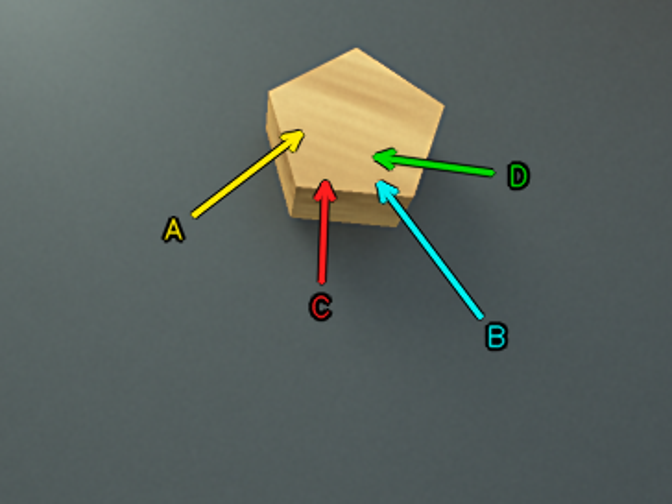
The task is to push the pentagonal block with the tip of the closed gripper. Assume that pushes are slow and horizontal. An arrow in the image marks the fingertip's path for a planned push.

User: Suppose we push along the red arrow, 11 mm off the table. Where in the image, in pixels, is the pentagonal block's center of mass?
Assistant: [349, 141]

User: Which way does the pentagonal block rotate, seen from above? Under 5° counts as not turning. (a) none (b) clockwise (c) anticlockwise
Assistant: b
